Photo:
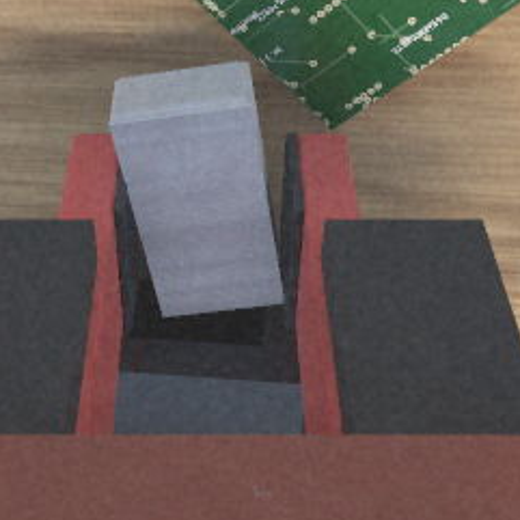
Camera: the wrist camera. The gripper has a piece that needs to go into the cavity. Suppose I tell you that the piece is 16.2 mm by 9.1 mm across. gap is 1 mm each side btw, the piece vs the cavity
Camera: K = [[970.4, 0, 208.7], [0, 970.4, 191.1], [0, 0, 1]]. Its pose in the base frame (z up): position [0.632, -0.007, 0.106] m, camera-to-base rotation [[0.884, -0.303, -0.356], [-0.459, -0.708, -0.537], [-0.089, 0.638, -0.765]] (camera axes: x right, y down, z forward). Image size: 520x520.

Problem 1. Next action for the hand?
Swing the piece's tail end 10° to the right, pivoting on its tip. Turn it 5° clockwise, as seen from its tail end. Move the piece 3.5 mm to the left. Then push it straight in.
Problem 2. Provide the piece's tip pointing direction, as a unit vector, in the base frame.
[-0.31, -0.95, 0.00]
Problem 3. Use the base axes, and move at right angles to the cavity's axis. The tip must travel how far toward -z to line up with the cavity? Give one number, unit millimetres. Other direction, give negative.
-0.2
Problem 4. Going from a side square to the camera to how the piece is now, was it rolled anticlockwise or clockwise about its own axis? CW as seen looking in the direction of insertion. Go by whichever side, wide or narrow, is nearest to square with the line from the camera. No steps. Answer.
clockwise
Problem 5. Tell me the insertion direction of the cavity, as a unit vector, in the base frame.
[-0.46, -0.89, 0.00]
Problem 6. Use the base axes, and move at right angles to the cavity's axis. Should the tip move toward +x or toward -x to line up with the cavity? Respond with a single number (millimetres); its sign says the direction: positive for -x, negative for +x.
3.1
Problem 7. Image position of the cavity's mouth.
[198, 311]
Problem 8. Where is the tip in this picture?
[224, 291]
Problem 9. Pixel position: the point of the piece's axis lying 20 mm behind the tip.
[199, 176]
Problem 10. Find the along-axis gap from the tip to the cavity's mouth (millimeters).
4.2
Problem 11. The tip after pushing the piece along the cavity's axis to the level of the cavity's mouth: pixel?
[224, 312]
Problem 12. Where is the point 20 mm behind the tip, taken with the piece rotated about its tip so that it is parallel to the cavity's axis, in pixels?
[225, 176]
